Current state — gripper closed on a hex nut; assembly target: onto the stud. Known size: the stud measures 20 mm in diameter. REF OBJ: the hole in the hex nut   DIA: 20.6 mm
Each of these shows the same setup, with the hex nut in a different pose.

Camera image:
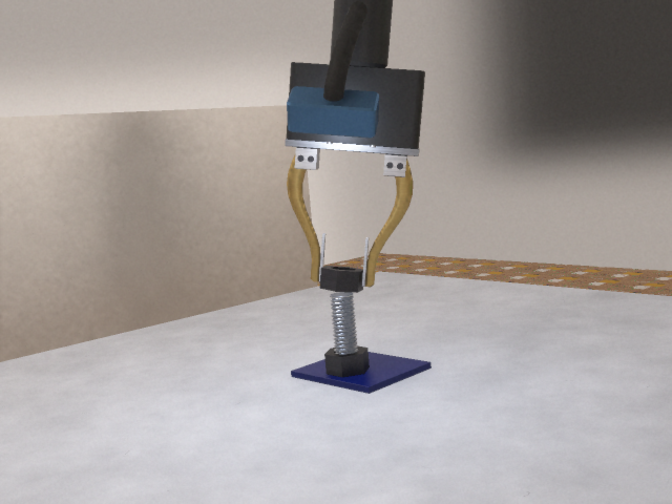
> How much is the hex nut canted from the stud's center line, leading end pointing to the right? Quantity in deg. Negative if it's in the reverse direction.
-10
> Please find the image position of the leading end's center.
(341, 289)
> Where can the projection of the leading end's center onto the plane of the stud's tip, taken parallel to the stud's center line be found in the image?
(341, 293)
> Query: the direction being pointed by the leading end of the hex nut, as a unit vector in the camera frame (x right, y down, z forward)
[-0.08, 0.99, 0.09]

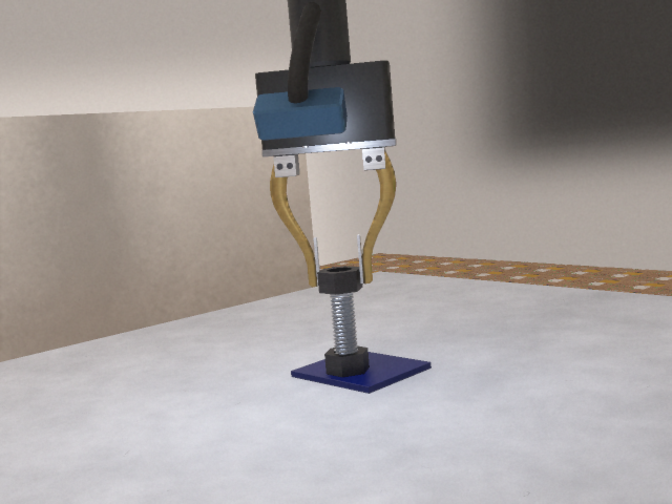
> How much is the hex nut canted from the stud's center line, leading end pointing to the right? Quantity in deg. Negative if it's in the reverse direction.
0
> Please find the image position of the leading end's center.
(341, 290)
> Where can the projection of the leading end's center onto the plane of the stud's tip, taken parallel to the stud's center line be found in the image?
(341, 294)
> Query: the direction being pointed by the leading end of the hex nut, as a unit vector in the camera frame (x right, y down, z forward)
[0.09, 0.99, 0.13]

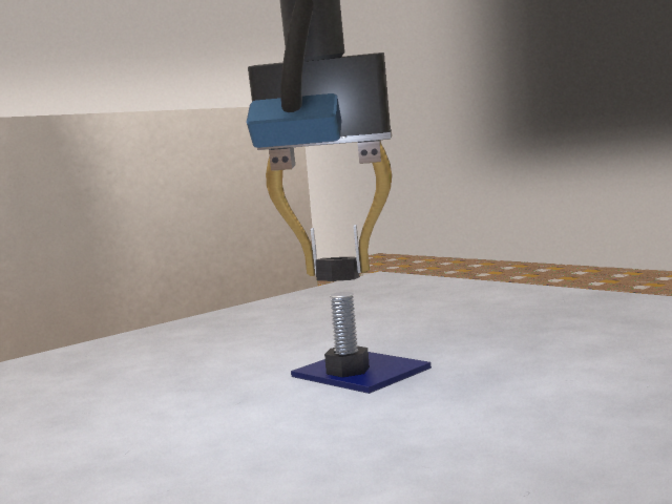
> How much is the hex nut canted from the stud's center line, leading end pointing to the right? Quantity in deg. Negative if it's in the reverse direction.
-2
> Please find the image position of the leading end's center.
(338, 279)
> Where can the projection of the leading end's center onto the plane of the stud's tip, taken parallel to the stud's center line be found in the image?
(339, 291)
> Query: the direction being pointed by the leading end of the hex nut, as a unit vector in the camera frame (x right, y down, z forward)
[0.05, 1.00, 0.06]

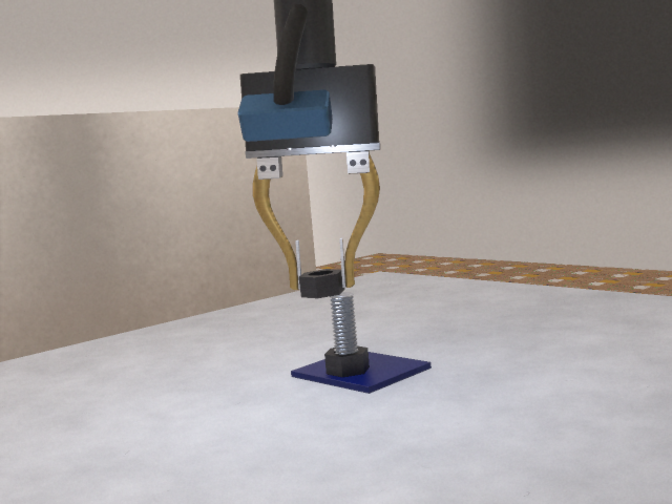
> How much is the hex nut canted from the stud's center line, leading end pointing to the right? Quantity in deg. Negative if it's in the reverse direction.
2
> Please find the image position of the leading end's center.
(323, 293)
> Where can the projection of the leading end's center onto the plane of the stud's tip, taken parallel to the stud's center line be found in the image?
(323, 296)
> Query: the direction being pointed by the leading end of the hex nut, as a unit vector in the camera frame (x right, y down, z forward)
[0.12, 0.98, 0.14]

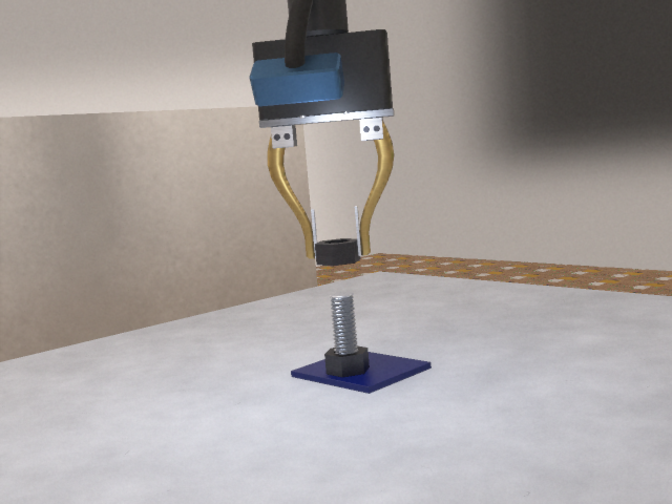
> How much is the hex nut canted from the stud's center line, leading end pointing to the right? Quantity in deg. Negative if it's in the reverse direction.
0
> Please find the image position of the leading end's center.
(338, 262)
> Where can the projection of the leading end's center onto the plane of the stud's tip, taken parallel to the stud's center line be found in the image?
(341, 294)
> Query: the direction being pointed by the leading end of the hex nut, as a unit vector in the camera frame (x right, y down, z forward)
[0.08, 0.99, 0.13]

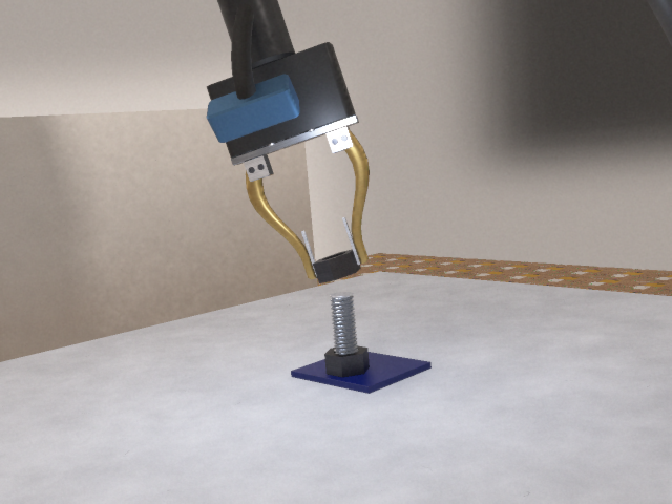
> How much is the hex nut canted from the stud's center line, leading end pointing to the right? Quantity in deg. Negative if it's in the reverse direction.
14
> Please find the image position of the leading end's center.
(340, 276)
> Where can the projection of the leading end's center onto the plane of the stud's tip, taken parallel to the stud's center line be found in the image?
(341, 293)
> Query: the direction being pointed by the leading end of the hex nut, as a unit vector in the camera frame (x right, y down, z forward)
[0.32, 0.94, 0.09]

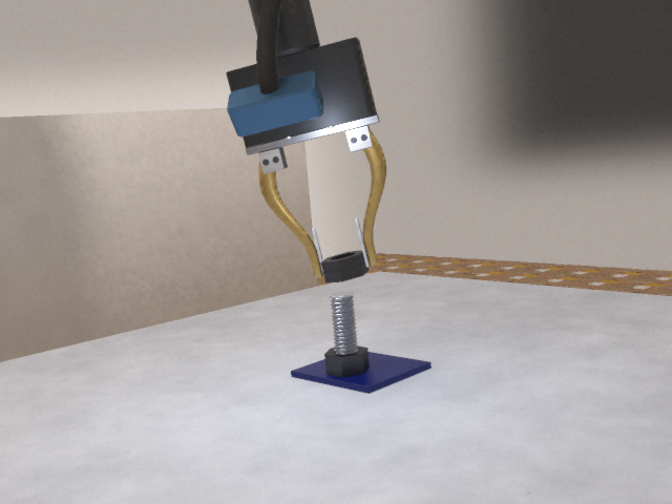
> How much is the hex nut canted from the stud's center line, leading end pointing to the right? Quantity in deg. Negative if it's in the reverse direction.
9
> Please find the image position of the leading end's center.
(347, 276)
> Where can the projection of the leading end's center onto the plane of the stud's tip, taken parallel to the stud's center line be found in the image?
(349, 295)
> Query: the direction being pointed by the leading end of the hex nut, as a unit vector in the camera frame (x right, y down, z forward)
[0.24, 0.96, 0.13]

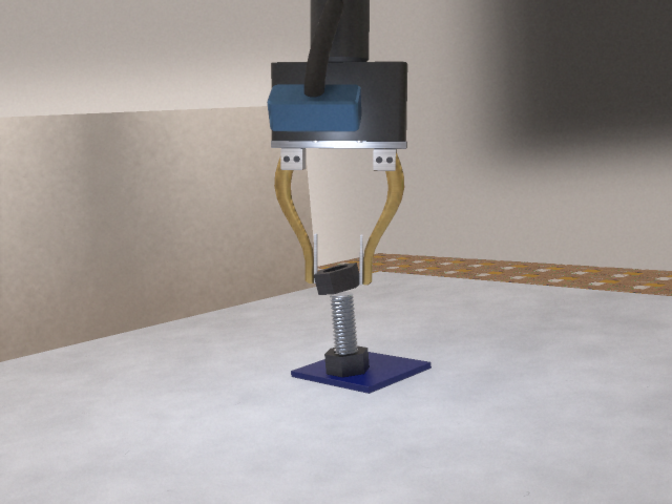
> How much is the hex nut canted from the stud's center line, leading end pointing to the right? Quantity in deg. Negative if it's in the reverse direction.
9
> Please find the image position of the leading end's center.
(340, 289)
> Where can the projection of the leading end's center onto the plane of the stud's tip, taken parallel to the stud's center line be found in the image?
(340, 295)
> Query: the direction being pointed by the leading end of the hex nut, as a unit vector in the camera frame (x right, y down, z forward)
[0.24, 0.96, 0.12]
